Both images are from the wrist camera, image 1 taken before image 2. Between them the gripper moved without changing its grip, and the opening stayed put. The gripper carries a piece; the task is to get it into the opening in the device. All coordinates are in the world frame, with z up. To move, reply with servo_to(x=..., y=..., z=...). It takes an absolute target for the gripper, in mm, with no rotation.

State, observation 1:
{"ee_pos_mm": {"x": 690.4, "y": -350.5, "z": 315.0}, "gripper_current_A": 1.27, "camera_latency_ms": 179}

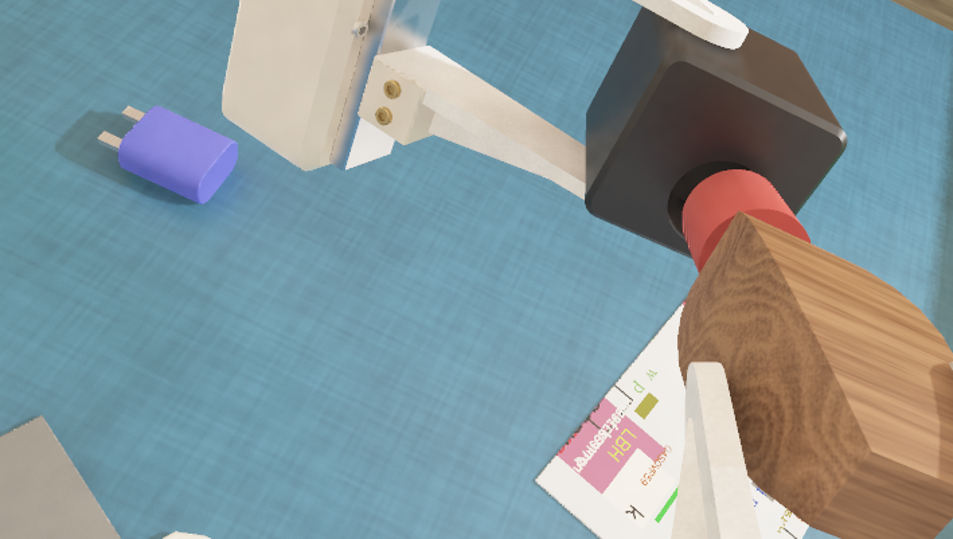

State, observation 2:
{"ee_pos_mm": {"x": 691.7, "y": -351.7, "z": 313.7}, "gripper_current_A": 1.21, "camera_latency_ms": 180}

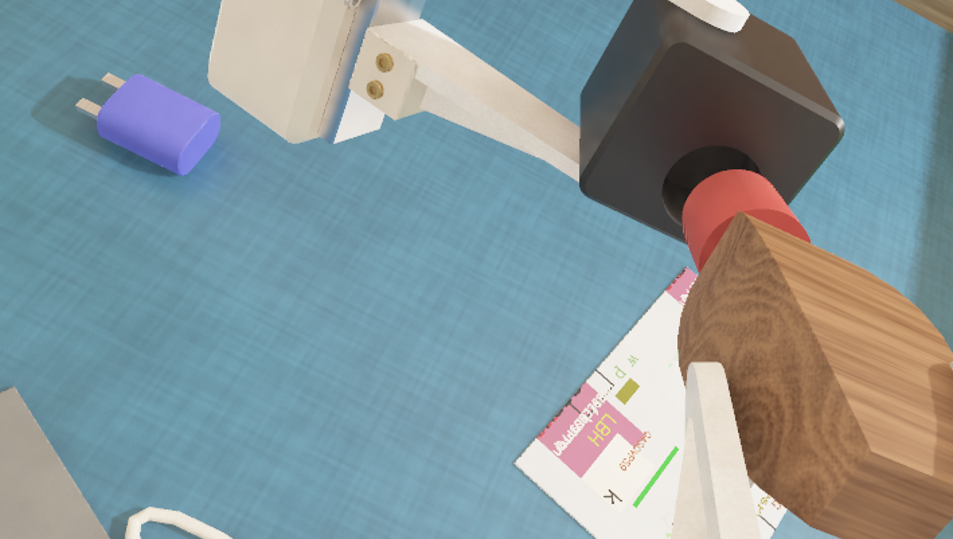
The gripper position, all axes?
{"x": 691.7, "y": -351.7, "z": 313.7}

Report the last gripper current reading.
1.21 A

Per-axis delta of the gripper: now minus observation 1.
{"x": 1.3, "y": -1.2, "z": -1.3}
